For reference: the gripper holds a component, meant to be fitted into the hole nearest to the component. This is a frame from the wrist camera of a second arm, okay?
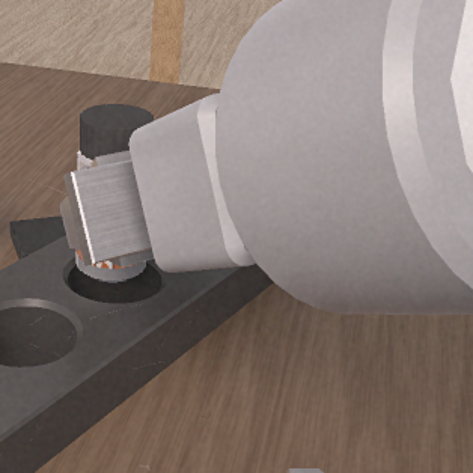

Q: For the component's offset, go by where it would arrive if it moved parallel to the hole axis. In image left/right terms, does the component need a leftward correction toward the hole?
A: No

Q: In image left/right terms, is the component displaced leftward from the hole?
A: Yes

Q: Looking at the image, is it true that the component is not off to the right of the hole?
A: Yes

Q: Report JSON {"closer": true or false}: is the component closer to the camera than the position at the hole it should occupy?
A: {"closer": false}
